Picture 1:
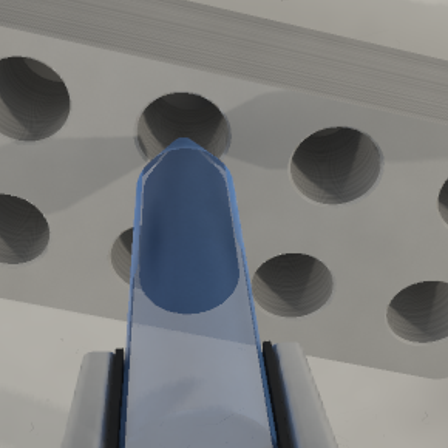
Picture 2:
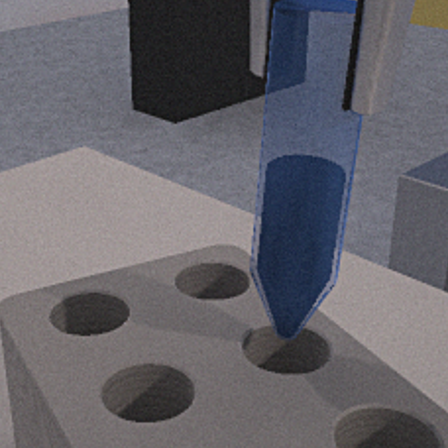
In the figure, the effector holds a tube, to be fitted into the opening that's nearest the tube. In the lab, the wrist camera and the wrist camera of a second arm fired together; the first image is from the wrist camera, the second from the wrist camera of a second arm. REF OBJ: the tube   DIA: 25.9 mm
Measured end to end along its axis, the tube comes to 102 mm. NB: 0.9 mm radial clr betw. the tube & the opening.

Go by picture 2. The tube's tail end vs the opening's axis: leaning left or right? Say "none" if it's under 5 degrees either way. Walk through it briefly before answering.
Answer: Leading end at [285, 334]
50 mm back along its center line: [303, 193]
If it were straight, that would be at [293, 188]
The difference has a component of 9.6 px right
At about 3.57 px/mm, that's 9.6 / 3.57 = 2.7 mm
Its tail end leans asin(2.7 / 50) = 3° that way, so its leading end points left
=> none
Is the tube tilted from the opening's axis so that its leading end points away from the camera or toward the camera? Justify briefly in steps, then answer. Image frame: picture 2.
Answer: Leading end at [285, 334]
50 mm back along its center line: [303, 193]
If it were straight, that would be at [293, 188]
The difference has a component of 4.4 px toward the camera
At about 1.39 px/mm, that's 4.4 / 1.39 = 3.2 mm
Its tail end leans asin(3.2 / 50) = 4° that way, so its leading end points away from the camera
=> away
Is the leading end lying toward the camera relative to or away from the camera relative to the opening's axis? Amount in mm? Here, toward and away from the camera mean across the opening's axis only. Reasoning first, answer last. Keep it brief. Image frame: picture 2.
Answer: Picture 2: leading end at [285, 334], opening at [285, 346]
Picture 1: leading end at [183, 146], opening at [182, 135]
Let g be the gap along the axis, d the offset away from picture 2's camera, and s the offset to the right in picture 2
s ≈ -0.3 mm
In picture 2 it looks 3.7 mm out along the axis: 0.82 g + 0.57 d = 3.7
In picture 1 it looks 3.2 mm out along the axis: 0.48 g - 0.58 d - 0.66 s = 3.2
Solving: g = 5.1 mm, d = -0.9 mm
=> toward, 0.9 mm
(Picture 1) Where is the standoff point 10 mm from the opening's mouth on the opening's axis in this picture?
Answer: [180, 152]
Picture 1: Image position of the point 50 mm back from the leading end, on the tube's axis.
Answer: [188, 255]
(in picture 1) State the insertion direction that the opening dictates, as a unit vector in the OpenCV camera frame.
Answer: [0.01, -0.43, 0.90]
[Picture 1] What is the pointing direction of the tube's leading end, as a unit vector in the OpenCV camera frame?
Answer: [-0.07, -0.44, 0.90]
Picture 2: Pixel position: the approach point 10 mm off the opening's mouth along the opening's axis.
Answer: [287, 319]
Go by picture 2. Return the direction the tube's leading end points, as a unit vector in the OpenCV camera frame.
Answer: [-0.02, 0.87, 0.50]
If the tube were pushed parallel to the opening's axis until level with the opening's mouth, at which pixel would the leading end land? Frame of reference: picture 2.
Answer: [284, 347]
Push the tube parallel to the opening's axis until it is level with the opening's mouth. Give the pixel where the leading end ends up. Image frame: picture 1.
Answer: [184, 138]
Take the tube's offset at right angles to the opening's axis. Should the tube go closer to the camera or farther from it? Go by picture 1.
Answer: Closer
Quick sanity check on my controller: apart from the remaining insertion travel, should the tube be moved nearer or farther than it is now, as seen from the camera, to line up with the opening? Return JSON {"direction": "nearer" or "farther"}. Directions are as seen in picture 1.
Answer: {"direction": "nearer"}
